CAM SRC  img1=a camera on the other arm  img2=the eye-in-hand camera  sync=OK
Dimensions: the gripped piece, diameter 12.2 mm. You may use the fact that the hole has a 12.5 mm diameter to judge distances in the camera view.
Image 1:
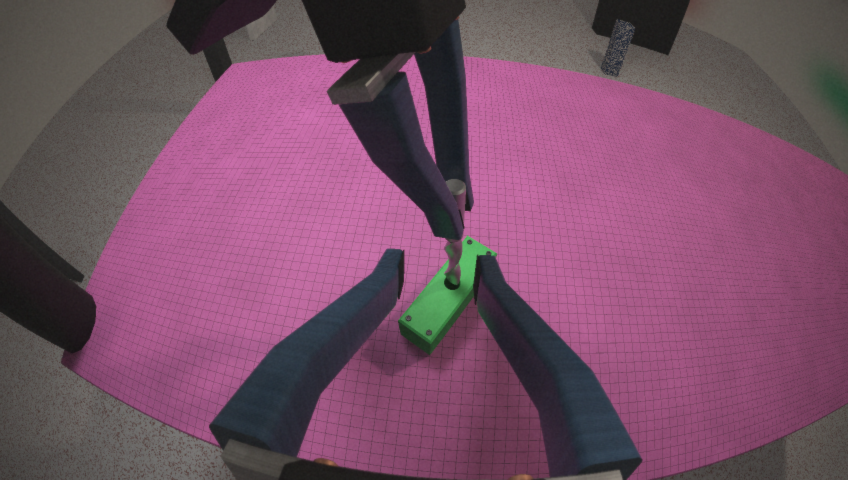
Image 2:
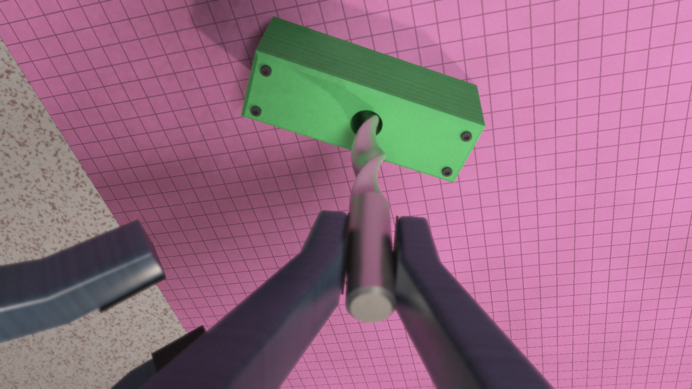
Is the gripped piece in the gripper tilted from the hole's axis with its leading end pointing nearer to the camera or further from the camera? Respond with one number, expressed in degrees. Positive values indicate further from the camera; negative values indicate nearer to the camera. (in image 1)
-4
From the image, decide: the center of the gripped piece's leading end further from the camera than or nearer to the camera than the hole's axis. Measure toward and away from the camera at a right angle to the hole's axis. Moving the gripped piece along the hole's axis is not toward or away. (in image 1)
Further
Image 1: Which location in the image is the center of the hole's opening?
(452, 282)
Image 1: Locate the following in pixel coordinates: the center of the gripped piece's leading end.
(452, 279)
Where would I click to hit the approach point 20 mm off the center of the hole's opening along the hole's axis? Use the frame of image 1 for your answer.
(454, 269)
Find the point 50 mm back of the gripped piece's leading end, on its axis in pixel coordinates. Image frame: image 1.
(453, 237)
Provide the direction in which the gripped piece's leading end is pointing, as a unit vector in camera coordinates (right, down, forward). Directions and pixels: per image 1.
[0.05, 0.61, 0.79]
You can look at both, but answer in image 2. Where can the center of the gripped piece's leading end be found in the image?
(368, 127)
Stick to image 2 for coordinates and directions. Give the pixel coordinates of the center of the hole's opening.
(366, 124)
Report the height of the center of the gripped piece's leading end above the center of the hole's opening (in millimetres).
3 mm
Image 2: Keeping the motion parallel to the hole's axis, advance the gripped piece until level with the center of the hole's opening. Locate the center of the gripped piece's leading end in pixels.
(368, 123)
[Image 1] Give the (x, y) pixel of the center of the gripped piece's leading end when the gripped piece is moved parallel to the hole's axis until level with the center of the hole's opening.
(451, 281)
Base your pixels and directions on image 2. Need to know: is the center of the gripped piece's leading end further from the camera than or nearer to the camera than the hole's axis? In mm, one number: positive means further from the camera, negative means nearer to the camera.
-1
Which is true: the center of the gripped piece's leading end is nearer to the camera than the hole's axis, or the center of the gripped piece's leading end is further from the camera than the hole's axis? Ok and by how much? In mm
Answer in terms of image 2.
Nearer, 1 mm
